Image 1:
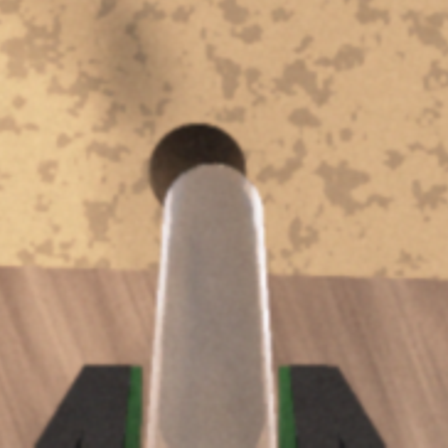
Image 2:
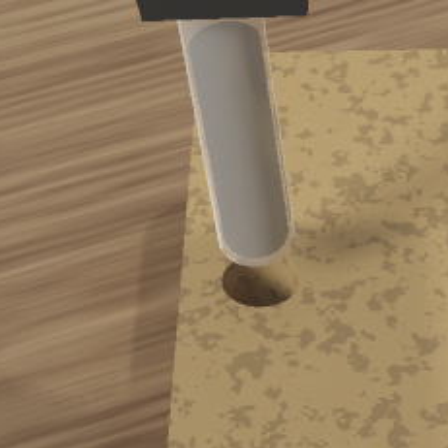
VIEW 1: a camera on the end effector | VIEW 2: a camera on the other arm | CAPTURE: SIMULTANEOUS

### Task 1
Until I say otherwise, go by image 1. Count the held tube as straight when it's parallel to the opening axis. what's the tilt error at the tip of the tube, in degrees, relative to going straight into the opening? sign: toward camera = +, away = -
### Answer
+4°
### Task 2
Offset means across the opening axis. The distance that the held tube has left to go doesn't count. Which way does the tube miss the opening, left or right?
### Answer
right
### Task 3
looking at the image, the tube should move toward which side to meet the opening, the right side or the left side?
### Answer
the left side
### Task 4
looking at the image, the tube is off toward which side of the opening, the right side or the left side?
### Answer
the right side
